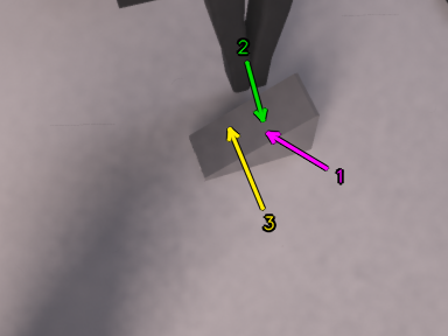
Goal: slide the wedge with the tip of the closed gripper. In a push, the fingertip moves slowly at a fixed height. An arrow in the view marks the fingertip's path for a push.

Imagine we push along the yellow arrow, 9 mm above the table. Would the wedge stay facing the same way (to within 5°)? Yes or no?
No
